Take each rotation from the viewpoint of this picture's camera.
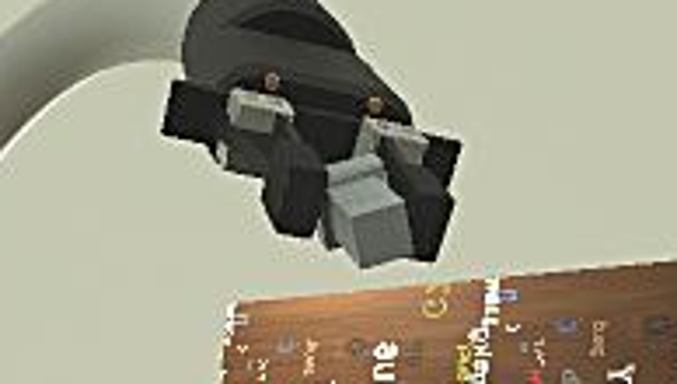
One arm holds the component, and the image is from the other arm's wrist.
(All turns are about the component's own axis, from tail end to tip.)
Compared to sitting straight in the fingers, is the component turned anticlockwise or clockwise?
Anticlockwise
